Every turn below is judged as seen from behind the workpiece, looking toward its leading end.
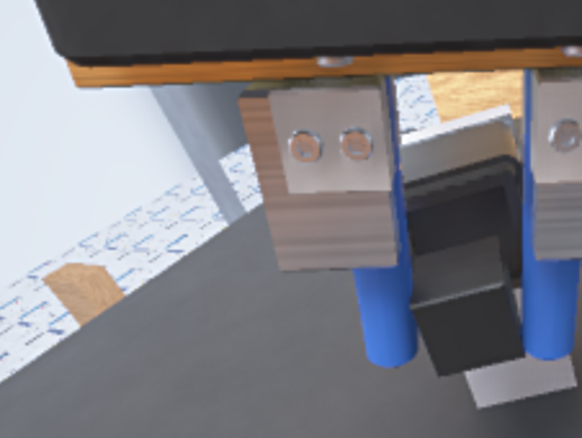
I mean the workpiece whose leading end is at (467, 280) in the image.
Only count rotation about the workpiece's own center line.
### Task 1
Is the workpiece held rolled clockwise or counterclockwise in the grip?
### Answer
Counterclockwise
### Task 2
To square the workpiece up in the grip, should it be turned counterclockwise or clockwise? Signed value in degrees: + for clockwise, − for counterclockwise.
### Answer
14
